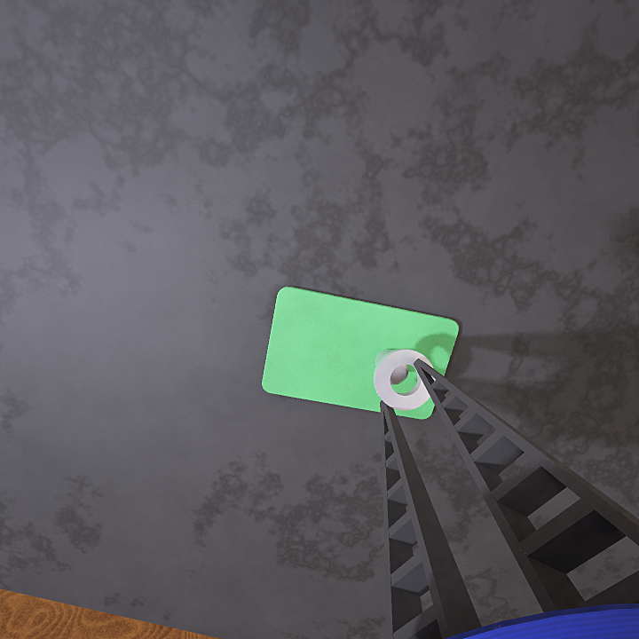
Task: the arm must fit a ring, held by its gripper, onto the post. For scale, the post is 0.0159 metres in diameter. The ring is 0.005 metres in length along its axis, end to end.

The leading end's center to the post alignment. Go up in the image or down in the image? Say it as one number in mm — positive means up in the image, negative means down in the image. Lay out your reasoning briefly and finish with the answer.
Leading end at [402, 378], post at [395, 373]
Gap along the axis ≈ 8.9 mm
Pushed straight on, it lands at [397, 371]
Its miss has a component of 2.1 px up in the image
Scale that way ≈ 1.64 px/mm
Offset = 2.1 / 1.64 = 1.3 mm
Answer: -1.3
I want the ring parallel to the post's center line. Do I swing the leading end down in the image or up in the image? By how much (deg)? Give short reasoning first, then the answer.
Leading end at [402, 378]
10 mm back along its center line: [409, 382]
If it were straight, that would be at [408, 386]
The difference has a component of 3.4 px up in the image
At about 1.83 px/mm, that's 3.4 / 1.83 = 1.9 mm
Its rear end leans asin(1.9 / 10) = 11° that way, so its leading end points down in the image
Answer: 11° up
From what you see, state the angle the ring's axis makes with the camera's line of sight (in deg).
24
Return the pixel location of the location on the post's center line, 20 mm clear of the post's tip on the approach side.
[407, 389]
